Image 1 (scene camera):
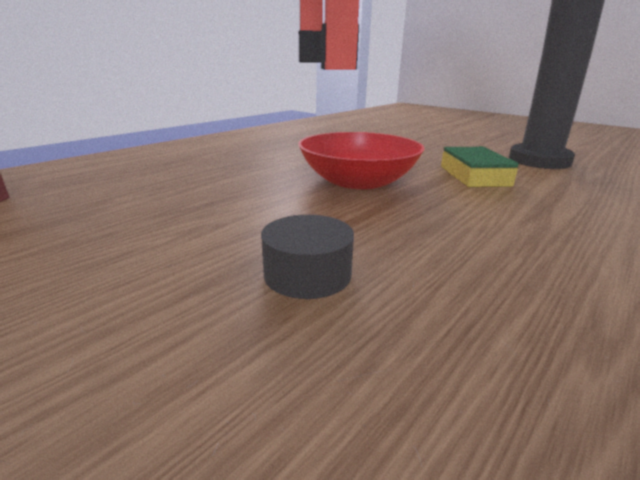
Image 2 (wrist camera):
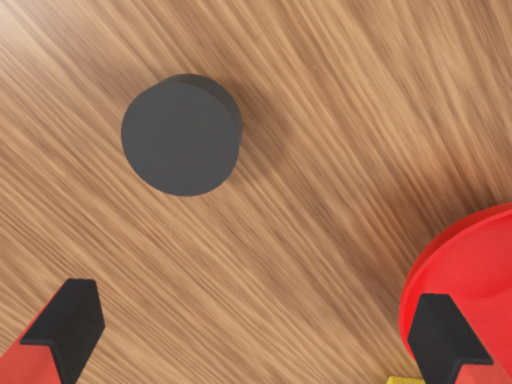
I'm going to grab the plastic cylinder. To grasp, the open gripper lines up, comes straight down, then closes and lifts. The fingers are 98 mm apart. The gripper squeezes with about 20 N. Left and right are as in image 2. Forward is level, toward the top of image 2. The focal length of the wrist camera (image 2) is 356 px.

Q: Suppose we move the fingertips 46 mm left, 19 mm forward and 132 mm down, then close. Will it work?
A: Yes.

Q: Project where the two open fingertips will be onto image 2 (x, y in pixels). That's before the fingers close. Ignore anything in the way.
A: (111, 129) and (266, 134)
